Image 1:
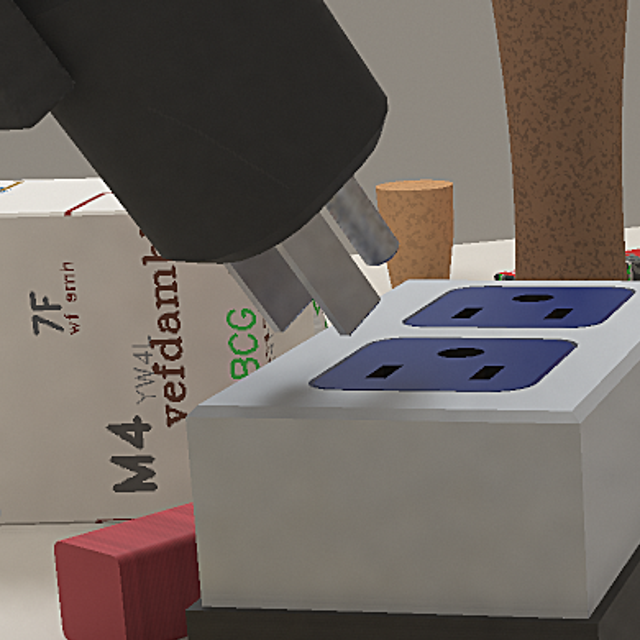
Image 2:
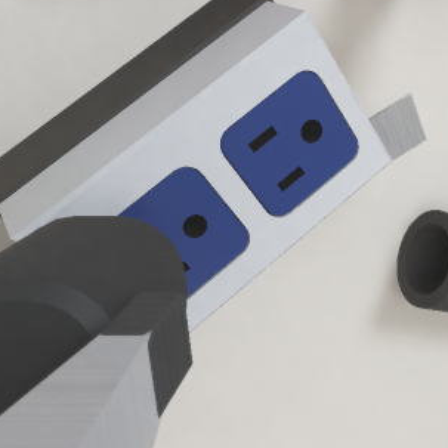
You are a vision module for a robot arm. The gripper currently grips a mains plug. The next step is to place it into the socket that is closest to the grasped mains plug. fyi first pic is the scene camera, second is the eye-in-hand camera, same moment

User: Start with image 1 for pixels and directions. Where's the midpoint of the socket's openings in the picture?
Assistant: [447, 363]
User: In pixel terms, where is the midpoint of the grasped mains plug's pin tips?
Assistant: [354, 288]
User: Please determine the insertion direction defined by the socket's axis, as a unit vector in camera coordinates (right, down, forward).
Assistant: [0.03, 0.97, 0.25]
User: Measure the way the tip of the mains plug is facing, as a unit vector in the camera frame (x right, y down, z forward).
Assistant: [0.45, 0.71, 0.55]
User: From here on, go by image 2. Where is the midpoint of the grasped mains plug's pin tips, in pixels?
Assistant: [139, 251]
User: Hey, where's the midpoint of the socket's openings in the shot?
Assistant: [175, 242]
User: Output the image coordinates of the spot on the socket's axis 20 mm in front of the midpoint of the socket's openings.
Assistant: [203, 274]
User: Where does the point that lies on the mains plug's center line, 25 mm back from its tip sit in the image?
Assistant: [91, 296]
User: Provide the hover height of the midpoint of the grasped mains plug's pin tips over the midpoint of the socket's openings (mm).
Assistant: 10.4
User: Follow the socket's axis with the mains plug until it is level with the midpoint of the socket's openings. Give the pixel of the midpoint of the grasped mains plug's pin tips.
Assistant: [127, 235]
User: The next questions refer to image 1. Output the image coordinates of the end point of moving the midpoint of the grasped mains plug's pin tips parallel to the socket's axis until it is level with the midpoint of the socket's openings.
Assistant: [360, 374]
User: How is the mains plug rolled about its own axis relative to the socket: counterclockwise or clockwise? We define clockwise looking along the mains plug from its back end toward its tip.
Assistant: Clockwise
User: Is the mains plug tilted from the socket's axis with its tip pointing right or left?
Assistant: Right
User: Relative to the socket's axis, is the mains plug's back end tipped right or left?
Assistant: Left
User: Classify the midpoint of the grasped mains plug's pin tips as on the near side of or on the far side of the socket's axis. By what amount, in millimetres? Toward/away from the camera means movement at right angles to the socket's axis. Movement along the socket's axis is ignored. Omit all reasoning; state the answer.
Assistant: 3.7 mm to the near side
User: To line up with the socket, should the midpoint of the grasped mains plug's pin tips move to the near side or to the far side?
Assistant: Far side
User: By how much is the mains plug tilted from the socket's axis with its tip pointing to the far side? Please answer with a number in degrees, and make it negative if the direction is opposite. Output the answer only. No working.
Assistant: +19
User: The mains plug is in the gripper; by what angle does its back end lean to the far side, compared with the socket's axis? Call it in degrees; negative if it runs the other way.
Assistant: -19
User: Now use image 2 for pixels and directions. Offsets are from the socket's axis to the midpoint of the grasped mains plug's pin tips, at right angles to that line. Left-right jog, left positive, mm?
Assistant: -10.2 mm
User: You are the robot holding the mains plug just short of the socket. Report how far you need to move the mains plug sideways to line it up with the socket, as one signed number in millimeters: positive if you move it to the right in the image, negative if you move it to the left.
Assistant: +10.2 mm
